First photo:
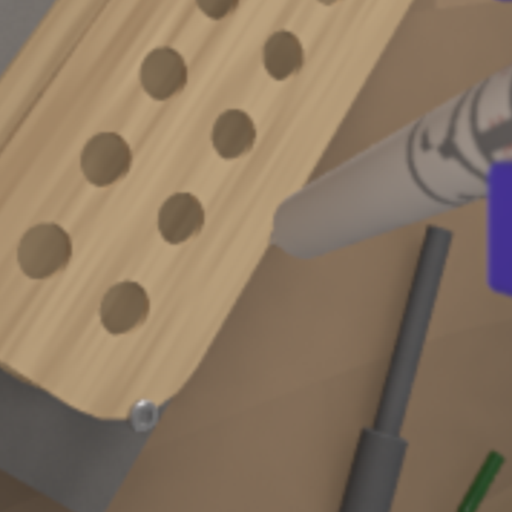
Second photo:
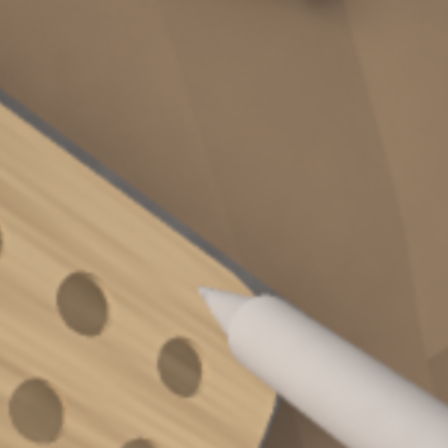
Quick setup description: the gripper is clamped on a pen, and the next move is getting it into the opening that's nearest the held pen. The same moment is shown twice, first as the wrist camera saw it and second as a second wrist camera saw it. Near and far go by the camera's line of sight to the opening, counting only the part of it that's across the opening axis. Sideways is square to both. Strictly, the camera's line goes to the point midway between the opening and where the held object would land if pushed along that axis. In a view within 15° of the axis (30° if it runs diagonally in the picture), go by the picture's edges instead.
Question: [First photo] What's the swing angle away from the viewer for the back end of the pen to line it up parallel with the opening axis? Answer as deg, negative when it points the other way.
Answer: +24

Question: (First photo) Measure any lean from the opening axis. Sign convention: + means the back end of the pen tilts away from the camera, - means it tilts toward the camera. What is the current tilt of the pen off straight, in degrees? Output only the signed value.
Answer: -24

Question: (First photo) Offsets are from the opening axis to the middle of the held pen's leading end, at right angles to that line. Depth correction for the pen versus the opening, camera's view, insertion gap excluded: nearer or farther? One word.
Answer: farther

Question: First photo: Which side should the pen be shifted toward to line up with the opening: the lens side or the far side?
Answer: the far side

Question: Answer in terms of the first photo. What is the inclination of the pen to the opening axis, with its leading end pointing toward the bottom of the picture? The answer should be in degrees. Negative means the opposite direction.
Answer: +8

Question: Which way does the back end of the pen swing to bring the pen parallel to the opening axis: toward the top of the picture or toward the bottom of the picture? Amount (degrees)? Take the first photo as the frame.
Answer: 8° down
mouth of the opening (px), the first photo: [181, 219]
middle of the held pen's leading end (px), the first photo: [271, 240]
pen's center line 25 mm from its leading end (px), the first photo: [306, 224]
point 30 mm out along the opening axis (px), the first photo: [266, 234]
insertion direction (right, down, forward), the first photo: [-0.61, 0.00, 0.79]
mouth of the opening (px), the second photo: [86, 304]
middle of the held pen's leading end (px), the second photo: [202, 289]
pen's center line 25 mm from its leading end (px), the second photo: [268, 336]
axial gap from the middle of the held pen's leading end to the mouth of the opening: 36.2 mm
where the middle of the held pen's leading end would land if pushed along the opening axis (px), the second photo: [90, 323]
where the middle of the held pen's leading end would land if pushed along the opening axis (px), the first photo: [167, 220]
